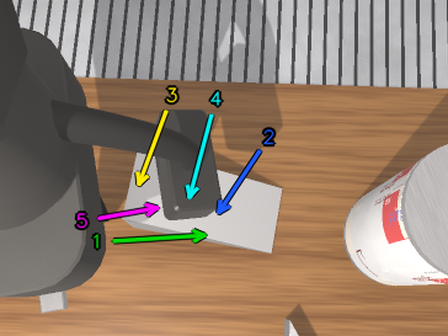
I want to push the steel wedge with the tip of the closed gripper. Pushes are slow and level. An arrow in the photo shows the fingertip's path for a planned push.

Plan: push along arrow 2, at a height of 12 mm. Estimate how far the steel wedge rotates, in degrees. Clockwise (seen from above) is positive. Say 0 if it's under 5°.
32
